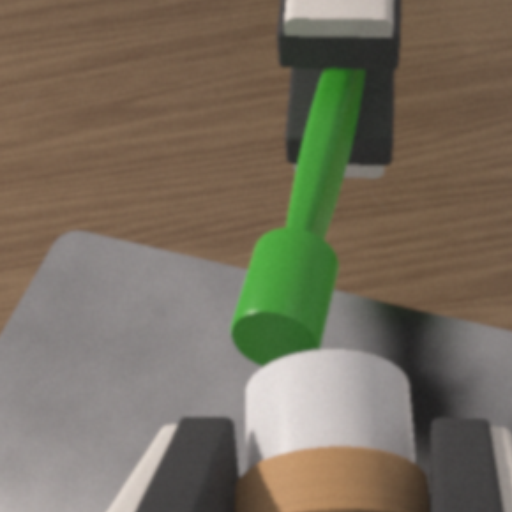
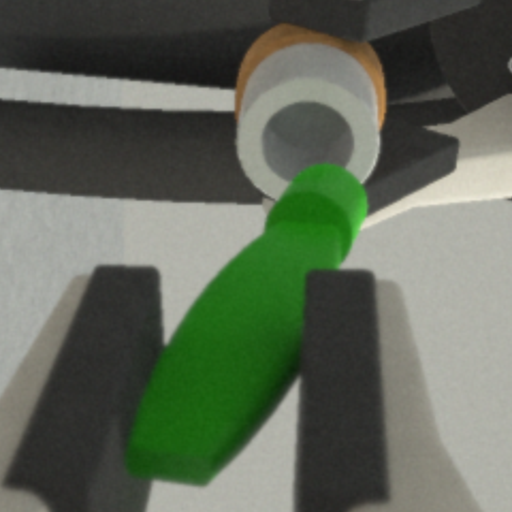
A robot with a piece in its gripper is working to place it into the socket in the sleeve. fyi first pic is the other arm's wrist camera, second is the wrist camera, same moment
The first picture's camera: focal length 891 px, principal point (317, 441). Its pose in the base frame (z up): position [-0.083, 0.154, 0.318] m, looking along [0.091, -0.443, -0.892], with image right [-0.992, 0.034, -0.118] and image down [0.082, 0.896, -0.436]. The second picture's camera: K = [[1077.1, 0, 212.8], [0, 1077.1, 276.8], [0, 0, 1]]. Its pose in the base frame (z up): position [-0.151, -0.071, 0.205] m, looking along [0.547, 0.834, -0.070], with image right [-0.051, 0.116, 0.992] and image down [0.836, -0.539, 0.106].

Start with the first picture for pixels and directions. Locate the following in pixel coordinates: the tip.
(274, 342)
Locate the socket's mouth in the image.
(327, 390)
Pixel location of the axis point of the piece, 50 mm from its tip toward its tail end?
(332, 129)
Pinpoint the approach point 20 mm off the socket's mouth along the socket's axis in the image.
(321, 276)
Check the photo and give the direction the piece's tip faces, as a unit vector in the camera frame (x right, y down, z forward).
[-0.18, 0.81, -0.56]
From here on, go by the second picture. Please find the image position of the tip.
(326, 202)
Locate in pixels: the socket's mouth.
(307, 144)
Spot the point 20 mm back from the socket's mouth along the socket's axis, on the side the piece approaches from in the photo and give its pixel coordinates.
(303, 203)
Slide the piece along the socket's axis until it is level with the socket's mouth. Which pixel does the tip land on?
(327, 184)
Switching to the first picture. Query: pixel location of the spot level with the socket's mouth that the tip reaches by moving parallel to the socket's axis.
(275, 381)
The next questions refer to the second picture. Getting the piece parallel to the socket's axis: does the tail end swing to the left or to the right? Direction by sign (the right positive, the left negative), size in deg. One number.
10
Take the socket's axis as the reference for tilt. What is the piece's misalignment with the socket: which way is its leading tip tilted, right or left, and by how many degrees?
Right, 10 degrees
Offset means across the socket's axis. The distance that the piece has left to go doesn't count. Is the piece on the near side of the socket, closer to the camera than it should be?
No
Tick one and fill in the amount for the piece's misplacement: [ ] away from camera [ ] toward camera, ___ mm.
Away from camera, 7.3 mm
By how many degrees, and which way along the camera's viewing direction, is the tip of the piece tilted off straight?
12° away from the camera
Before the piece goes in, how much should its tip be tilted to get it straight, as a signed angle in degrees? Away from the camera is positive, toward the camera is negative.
-12°
